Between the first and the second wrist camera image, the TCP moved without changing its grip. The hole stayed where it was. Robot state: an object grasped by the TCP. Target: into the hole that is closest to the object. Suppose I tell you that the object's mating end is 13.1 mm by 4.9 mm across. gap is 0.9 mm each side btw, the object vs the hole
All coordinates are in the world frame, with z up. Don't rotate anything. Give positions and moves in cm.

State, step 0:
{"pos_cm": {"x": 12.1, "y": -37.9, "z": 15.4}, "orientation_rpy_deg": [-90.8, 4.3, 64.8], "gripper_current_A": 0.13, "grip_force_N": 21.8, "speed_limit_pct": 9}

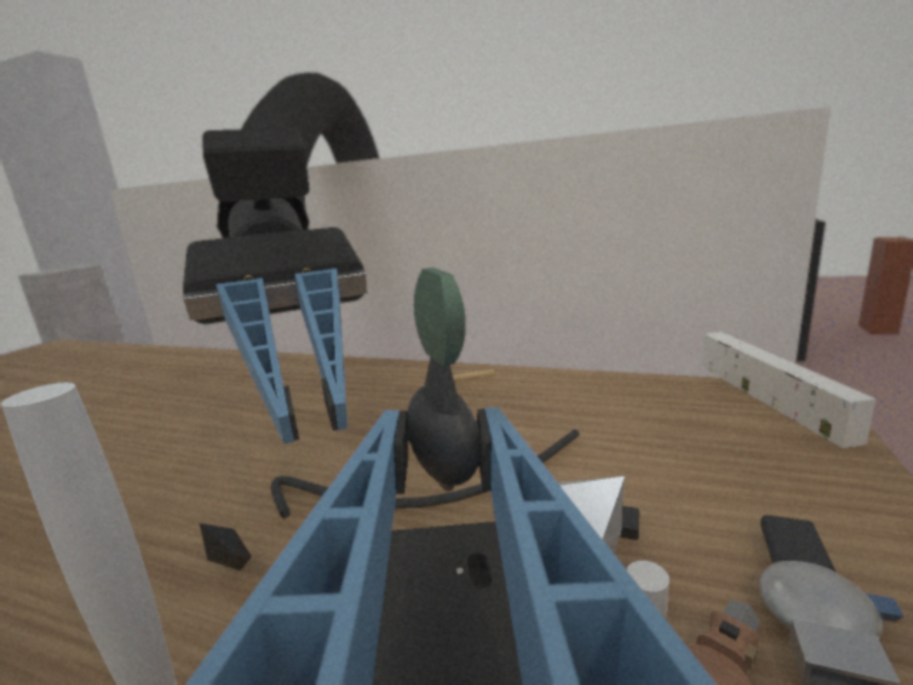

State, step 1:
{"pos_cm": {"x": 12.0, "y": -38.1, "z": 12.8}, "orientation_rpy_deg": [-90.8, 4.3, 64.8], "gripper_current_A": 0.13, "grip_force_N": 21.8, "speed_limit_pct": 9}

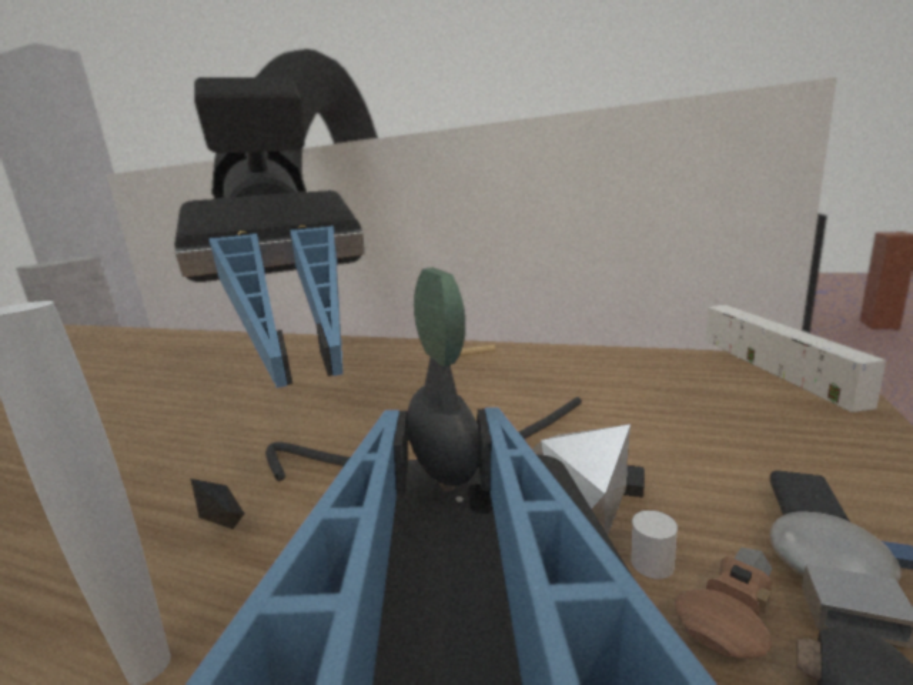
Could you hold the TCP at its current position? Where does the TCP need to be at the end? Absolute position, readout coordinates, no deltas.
{"x": 12.0, "y": -38.1, "z": 12.8}
